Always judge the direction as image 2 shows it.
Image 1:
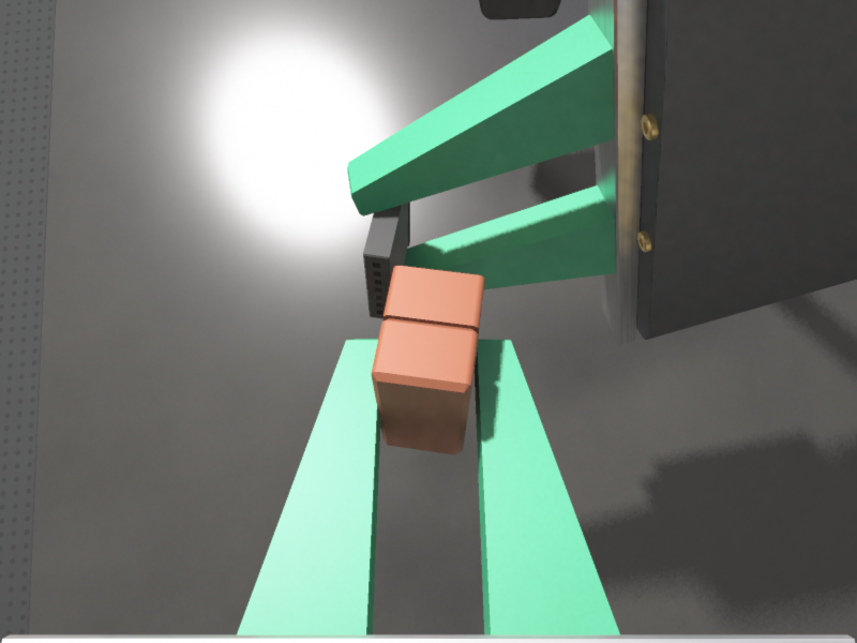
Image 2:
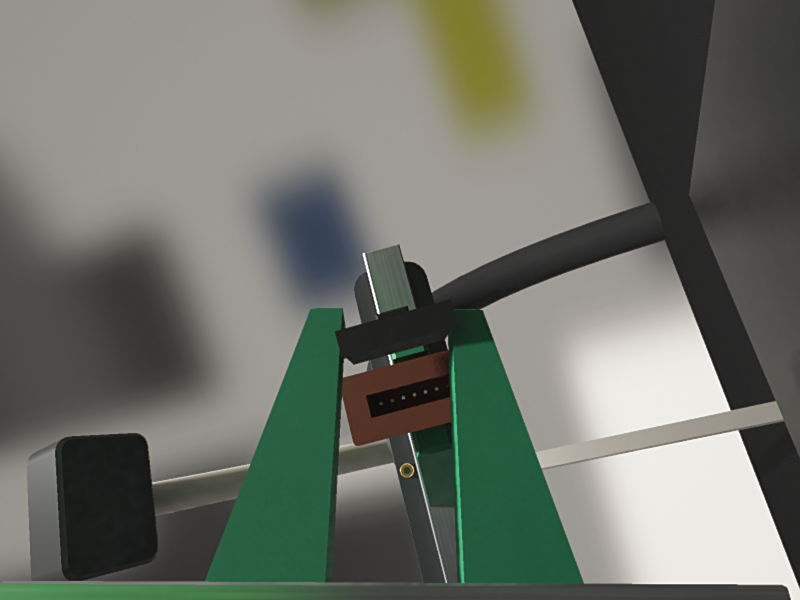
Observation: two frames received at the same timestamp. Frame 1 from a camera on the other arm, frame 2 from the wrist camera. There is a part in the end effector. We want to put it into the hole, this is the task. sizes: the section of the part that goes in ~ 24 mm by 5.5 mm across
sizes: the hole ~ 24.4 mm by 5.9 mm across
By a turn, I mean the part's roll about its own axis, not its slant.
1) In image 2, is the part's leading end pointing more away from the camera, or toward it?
away
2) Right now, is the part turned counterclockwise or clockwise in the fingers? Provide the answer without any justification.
counterclockwise
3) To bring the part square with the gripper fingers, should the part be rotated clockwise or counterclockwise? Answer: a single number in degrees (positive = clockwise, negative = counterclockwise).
16
